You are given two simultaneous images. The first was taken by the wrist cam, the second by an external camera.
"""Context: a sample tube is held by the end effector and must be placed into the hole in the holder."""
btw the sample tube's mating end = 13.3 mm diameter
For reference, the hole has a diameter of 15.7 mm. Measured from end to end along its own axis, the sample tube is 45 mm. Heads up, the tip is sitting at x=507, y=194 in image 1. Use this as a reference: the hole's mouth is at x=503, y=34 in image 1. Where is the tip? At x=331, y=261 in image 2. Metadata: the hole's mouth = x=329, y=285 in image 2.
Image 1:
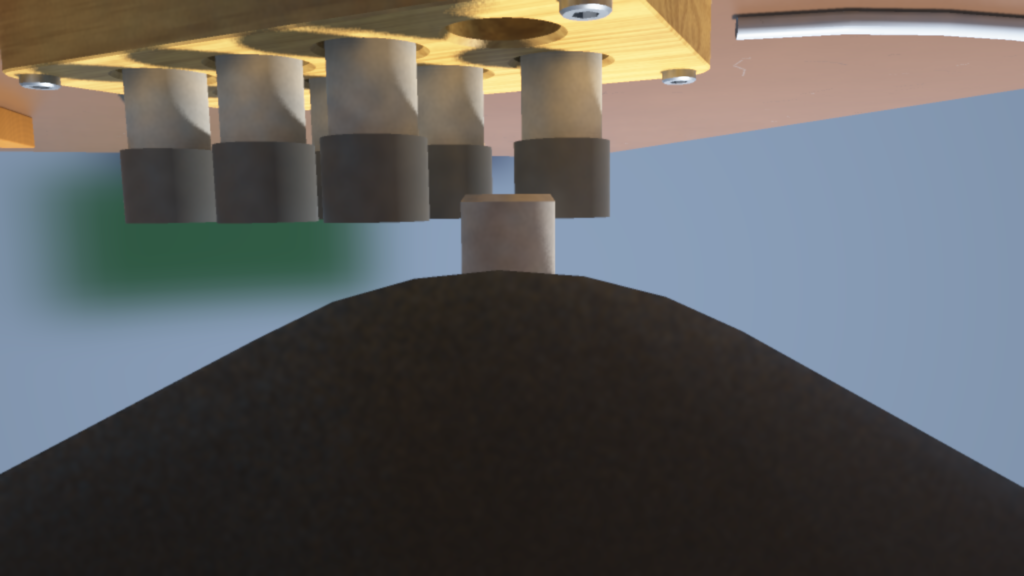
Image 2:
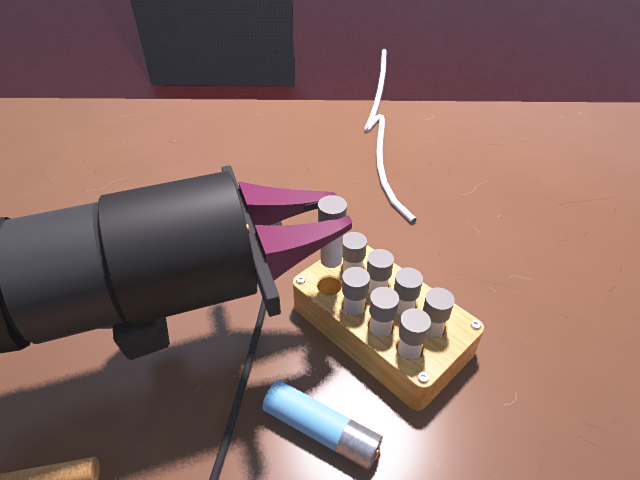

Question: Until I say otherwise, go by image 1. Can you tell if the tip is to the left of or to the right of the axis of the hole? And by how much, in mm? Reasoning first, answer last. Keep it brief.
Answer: Tip at x=507, y=194, hole at x=503, y=34
Gap along the axis ≈ 21.6 mm
Pushed straight in, it lands at x=505, y=35
Its miss has a component of 2.0 px to the right
Scale that way ≈ 7.33 px/mm
Offset = 2.0 / 7.33 = 0.3 mm
Final answer: right, 0.3 mm
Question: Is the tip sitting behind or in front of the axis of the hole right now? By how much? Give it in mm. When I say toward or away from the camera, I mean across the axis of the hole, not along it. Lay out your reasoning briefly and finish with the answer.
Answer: Image 1: tip at x=507, y=194, hole at x=503, y=34
Image 2: tip at x=331, y=261, hole at x=329, y=285
Let g be the gap along the axis, d the offset away from image 1's camera, and s the offset to the right in image 1
s ≈ 0.3 mm
In image 1 it looks 21.2 mm out along the axis: 0.97 g + 0.23 d = 21.2
In image 2 it looks 0.8 mm across the axis (right is positive): 0.94 d - 0.34 s = 0.8
Solving: g = 21.6 mm, d = 1.0 mm
Final answer: behind, 1.0 mm
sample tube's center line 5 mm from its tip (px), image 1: x=508, y=230
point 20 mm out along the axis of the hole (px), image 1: x=505, y=183
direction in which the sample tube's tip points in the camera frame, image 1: [-0.01, -0.99, -0.12]
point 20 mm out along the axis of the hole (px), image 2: x=329, y=263
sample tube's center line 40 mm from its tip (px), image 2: x=332, y=211
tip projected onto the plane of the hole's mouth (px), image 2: x=330, y=284
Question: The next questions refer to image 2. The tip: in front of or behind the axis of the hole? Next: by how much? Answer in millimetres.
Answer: behind, 0.6 mm
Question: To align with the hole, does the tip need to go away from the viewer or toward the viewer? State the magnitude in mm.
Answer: toward, 0.6 mm
